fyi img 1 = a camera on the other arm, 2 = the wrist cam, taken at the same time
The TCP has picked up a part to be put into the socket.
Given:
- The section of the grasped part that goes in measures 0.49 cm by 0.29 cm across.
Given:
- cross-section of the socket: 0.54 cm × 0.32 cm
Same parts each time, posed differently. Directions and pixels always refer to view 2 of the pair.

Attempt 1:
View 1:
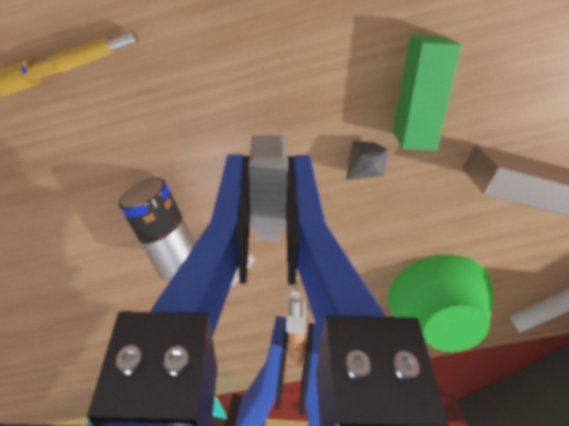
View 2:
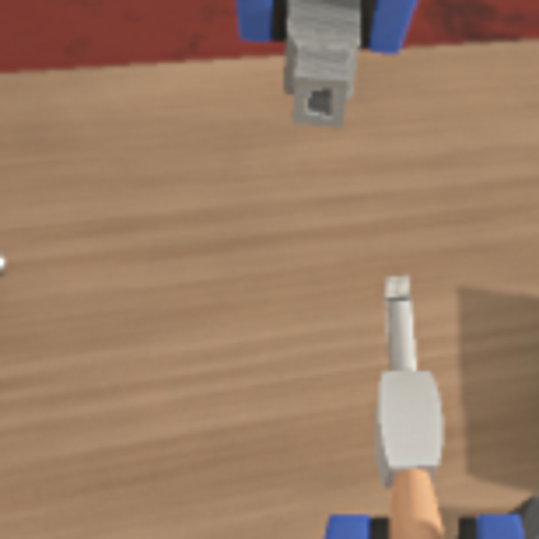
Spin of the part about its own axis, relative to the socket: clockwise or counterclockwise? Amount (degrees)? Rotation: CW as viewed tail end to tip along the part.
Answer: Counterclockwise, 3 deg
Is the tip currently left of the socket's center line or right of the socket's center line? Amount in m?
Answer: Right, 0.0101 m
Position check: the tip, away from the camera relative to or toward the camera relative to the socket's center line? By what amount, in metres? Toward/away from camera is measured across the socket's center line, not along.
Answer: Away, 0.0004 m
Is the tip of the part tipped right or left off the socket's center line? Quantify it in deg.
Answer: Left, 3 deg
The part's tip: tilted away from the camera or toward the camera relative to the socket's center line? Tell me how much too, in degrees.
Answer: Toward, 1 deg
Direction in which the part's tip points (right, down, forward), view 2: [-0.07, -0.90, 0.43]

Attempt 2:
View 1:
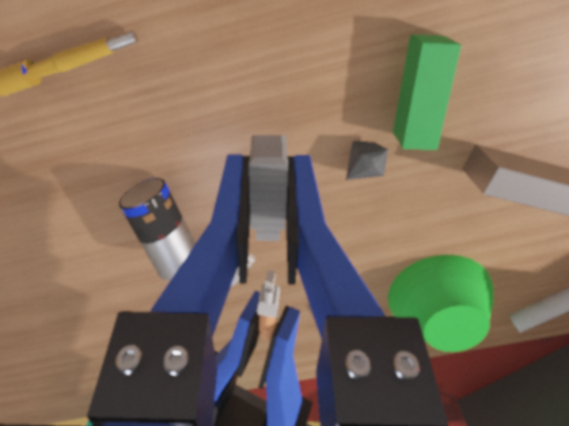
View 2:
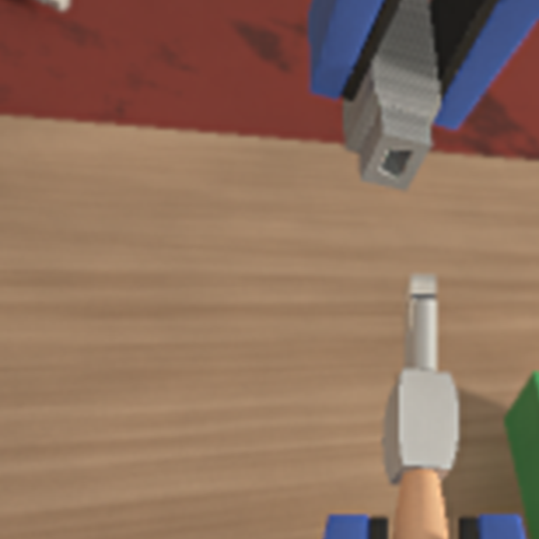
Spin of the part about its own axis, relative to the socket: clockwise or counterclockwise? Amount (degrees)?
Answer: Counterclockwise, 8 deg
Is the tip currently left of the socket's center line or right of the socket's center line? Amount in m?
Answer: Right, 0.0017 m
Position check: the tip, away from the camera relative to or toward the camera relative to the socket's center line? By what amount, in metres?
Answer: Toward, 0.0013 m
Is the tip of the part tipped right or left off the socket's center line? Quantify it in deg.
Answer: Right, 5 deg
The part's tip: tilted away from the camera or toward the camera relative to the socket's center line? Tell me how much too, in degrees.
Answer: Toward, 7 deg
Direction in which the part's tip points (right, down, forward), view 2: [0.01, -0.91, 0.42]
